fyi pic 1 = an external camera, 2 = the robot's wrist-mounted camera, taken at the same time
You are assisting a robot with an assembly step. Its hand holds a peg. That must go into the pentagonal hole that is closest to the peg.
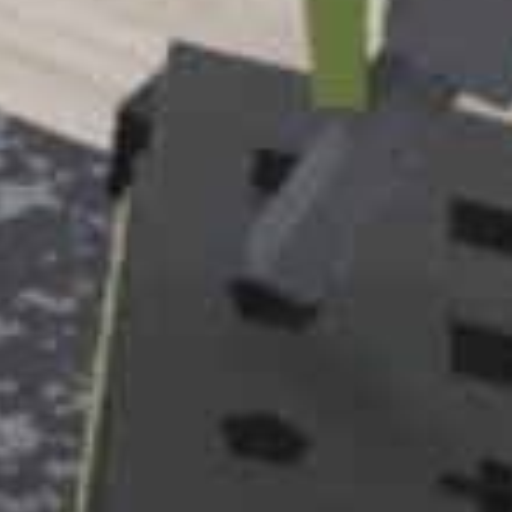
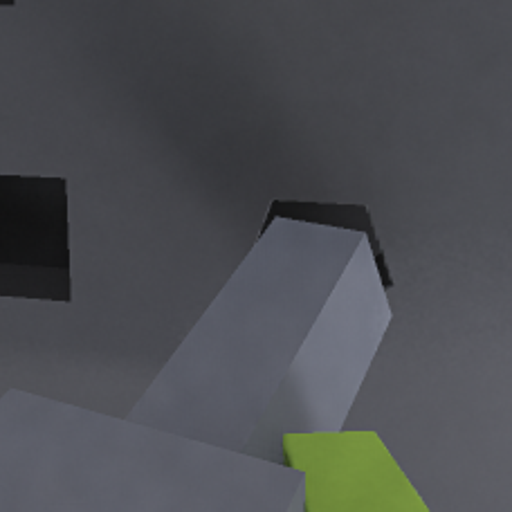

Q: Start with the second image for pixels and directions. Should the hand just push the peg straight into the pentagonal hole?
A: No. Tilt the peg's tail end 15° right and 2° away from the camera, pivoting on its leading end. Shift the peg 1 mm away from the camera. Then push it straight in.
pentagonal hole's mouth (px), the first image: (274, 303)
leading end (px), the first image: (284, 272)
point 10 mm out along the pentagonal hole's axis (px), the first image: (292, 246)
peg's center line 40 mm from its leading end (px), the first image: (429, 66)
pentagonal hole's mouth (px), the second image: (317, 258)
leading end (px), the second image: (319, 278)
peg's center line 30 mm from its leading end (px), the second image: (220, 444)
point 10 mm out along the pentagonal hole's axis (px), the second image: (320, 307)
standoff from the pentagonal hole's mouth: 6 mm
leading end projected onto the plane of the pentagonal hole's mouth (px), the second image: (318, 250)
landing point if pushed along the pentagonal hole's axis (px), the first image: (273, 306)
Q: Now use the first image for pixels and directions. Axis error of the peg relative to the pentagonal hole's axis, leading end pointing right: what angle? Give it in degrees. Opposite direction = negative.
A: -16
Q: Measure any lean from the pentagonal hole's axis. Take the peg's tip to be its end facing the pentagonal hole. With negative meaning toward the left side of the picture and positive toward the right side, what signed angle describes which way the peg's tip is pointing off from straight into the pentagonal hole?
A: -16°
